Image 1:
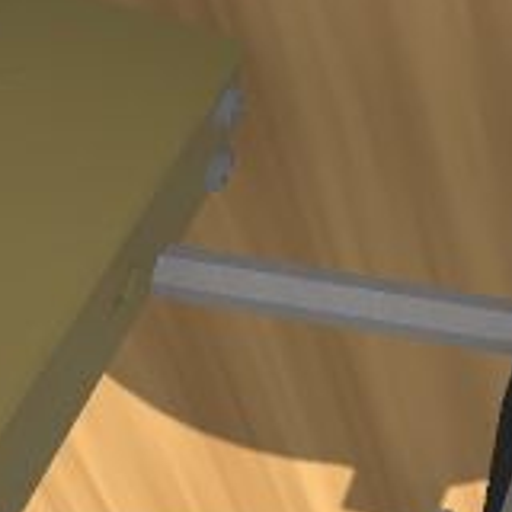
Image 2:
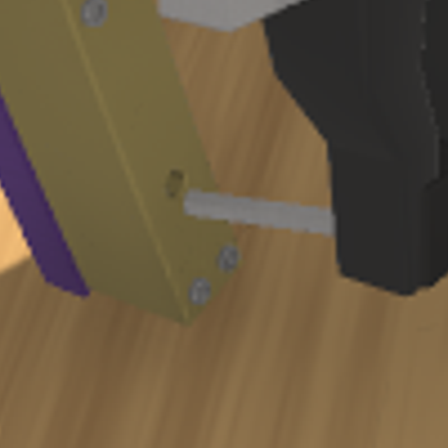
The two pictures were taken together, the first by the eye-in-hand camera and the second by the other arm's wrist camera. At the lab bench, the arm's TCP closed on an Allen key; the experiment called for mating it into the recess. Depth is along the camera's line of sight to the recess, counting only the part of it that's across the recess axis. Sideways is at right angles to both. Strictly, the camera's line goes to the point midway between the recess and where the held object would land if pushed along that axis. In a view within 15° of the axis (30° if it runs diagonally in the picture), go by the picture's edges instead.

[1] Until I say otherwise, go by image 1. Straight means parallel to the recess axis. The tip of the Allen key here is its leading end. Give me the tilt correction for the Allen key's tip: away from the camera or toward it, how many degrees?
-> Toward the camera, 9°
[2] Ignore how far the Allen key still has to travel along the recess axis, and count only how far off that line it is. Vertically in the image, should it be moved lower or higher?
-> Lower
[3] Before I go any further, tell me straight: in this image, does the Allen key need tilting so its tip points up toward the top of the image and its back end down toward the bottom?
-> Yes
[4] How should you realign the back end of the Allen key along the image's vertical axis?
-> Tilt it down
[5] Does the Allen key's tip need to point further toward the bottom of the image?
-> No
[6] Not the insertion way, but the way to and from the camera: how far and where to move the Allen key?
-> 2.4 mm closer to the camera
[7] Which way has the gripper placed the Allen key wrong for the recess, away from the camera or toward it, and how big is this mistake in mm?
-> Away from the camera, 2.4 mm.
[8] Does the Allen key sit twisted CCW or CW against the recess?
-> It sits twisted 18° CW.
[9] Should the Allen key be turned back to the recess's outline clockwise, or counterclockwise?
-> counterclockwise
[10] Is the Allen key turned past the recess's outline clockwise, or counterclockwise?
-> clockwise
